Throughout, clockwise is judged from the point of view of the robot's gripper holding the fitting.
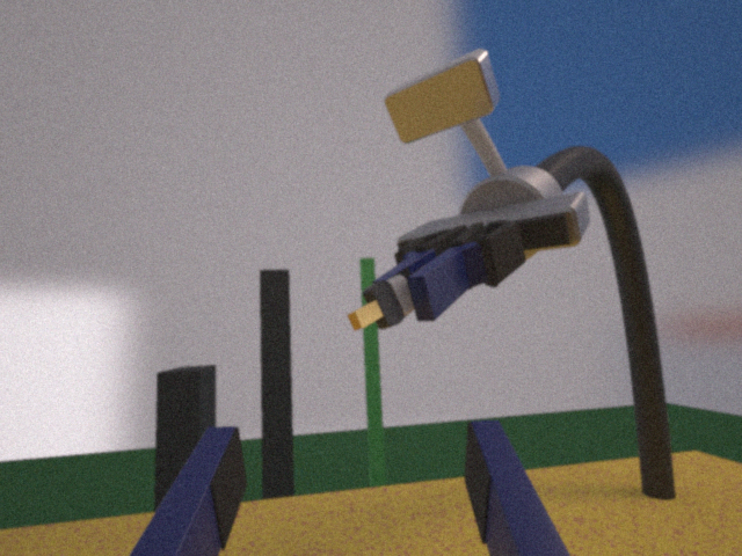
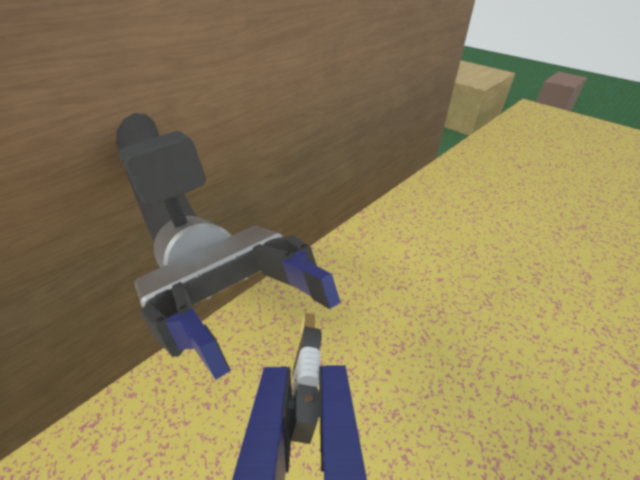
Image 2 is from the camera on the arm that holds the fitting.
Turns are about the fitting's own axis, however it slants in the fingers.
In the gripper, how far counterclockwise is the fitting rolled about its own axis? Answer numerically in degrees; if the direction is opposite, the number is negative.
-15
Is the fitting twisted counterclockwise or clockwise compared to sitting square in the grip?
clockwise
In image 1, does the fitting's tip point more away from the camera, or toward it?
toward
